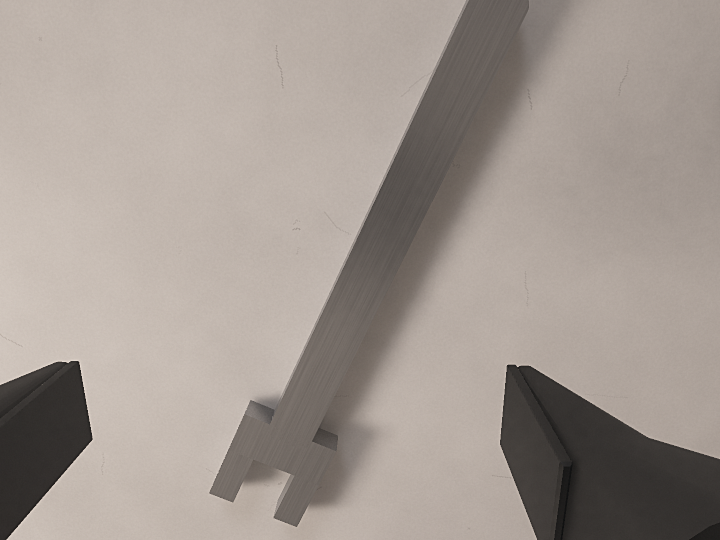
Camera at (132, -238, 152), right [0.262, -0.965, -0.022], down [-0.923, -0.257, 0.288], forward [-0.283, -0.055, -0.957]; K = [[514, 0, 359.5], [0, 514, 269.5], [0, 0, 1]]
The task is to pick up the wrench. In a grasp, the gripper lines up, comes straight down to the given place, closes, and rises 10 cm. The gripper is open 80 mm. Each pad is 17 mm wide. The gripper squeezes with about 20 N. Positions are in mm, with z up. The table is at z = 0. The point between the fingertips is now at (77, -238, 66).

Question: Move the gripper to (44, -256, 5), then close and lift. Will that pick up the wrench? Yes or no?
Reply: Yes

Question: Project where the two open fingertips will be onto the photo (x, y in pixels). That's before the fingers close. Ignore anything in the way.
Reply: (228, 401) and (474, 404)

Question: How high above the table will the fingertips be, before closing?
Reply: 5 mm
